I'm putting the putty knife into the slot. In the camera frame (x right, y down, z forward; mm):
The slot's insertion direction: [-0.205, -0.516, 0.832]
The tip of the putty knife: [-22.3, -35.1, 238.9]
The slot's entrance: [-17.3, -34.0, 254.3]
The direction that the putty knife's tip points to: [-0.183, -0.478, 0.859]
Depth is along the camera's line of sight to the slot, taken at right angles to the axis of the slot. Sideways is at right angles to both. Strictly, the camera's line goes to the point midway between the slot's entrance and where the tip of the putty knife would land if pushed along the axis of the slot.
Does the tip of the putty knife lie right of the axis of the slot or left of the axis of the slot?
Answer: left
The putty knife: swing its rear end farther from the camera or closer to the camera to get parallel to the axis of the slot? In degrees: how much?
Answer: farther, 3°
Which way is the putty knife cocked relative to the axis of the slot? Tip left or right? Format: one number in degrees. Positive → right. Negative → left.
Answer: 1
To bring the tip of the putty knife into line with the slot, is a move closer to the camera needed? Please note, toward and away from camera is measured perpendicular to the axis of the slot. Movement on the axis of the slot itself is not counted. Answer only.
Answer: no
